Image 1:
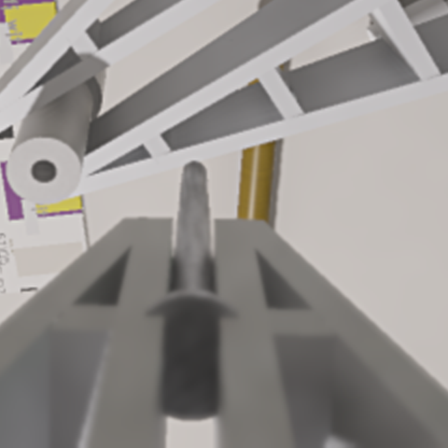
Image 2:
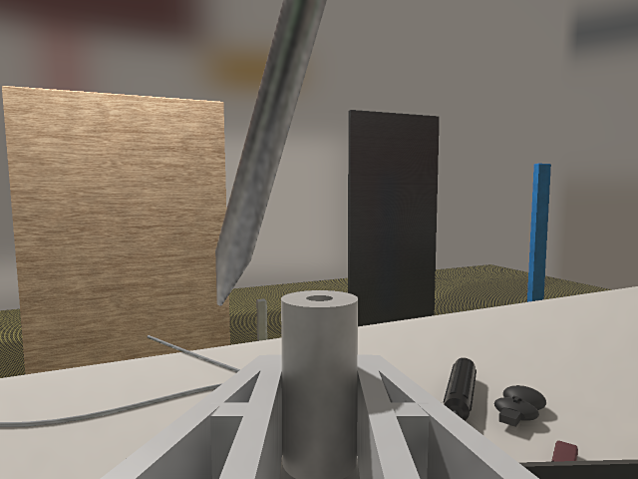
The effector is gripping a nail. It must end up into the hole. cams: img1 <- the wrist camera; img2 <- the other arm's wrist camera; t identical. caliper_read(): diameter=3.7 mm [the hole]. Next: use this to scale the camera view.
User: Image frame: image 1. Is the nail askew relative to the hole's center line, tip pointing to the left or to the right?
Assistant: Right
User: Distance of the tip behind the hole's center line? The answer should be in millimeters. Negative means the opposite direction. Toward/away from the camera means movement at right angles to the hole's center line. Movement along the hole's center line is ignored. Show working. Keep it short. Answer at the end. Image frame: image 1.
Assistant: Image 1: tip at [194, 166], hole at [43, 171]
Image 2: tip at [219, 304], hole at [319, 298]
Let g be the gap along the axis, d the offset away from image 1's camera, and s the offset to the right in image 1
s ≈ 20.7 mm
In image 1 it looks -5.0 mm out along the axis: 0.5 g + 0.85 d - 0.15 s = -5.0
In image 2 it looks -0.6 mm out along the axis: 0.98 g + 0.13 d - 0.17 s = -0.6
Solving: g = 3.6 mm, d = -4.3 mm
Answer: -4.3
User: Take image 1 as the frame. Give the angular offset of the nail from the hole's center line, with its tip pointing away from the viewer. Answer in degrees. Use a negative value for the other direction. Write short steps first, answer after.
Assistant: If it were straight, the nail would be seen about 29° from end-on
It's seen about 10° from end-on
Its back end leans 29 - 10 = 19° toward the viewer, so its tip points away from the viewer
Answer: 19
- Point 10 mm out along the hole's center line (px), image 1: [34, 210]
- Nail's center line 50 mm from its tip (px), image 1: [192, 281]
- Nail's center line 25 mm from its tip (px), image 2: [297, 28]
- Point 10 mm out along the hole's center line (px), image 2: [319, 225]
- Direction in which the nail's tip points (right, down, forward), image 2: [-0.30, 0.93, 0.21]
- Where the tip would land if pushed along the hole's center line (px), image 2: [220, 342]
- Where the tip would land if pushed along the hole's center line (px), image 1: [193, 154]
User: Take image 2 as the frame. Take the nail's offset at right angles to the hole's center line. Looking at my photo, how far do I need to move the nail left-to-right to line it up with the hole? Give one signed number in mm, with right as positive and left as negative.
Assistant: +11.1 mm
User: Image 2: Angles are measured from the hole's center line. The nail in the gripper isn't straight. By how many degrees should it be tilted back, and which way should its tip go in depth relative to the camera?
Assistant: 10°, tip toward the camera
